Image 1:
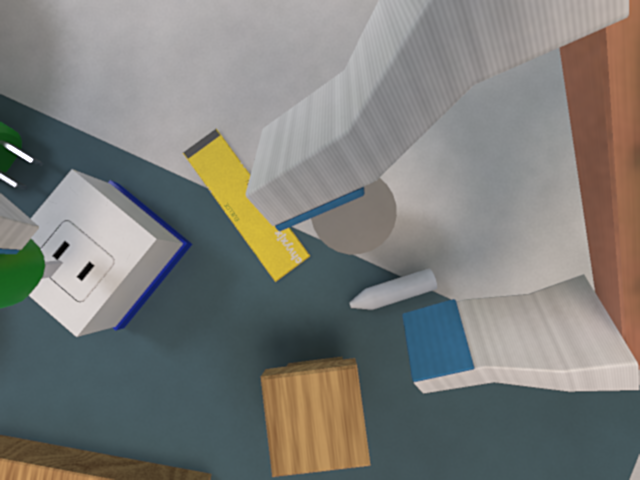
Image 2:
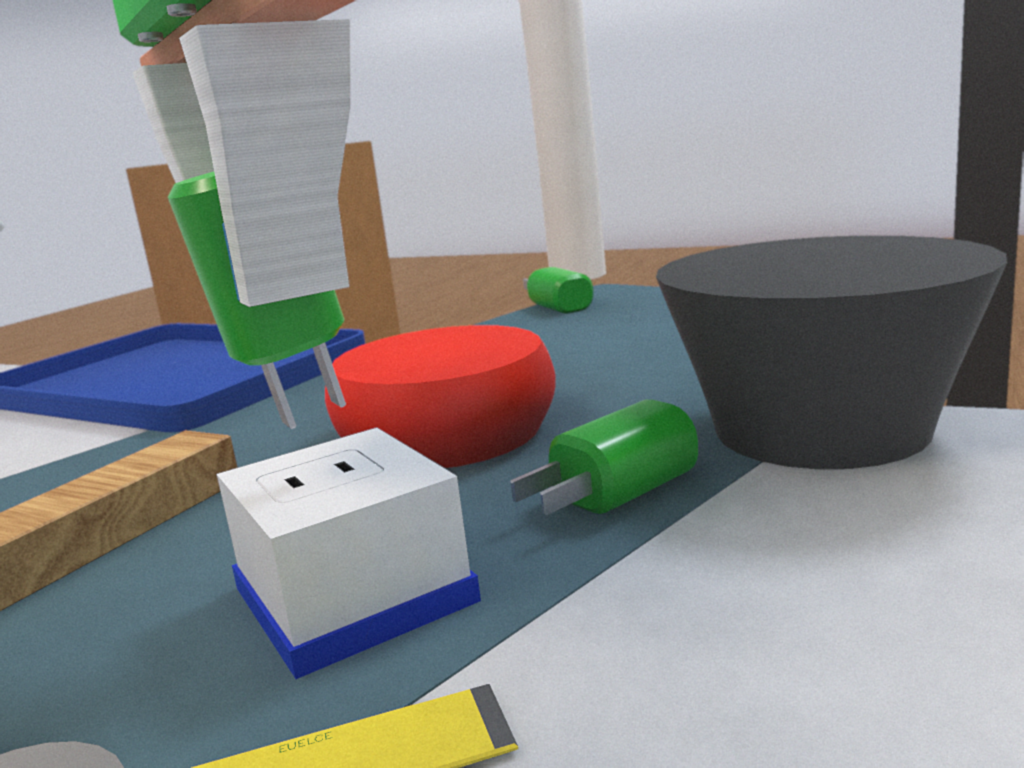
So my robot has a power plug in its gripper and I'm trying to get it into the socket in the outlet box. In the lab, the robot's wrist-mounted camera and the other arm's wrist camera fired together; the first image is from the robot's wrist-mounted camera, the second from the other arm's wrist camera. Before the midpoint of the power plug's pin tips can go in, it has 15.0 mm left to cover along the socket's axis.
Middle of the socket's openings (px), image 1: (73, 260)
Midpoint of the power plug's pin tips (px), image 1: (40, 256)
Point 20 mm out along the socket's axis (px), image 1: (32, 259)
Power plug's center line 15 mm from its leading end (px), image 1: (9, 259)
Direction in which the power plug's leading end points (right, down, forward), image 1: [-0.08, -0.02, 1.00]
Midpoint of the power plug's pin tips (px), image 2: (314, 414)
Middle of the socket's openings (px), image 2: (319, 474)
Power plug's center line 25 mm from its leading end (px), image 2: (279, 316)
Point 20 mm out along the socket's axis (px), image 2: (304, 396)
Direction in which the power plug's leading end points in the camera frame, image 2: [0.23, 0.90, 0.36]
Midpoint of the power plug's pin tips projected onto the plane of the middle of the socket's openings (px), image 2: (325, 472)
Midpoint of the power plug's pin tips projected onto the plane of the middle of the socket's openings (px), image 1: (70, 258)
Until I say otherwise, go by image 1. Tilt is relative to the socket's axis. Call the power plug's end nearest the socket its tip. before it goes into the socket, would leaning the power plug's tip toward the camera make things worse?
no
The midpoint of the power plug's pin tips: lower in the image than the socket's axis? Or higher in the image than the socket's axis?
Higher
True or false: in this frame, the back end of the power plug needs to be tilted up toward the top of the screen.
True
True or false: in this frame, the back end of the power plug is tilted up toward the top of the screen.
False
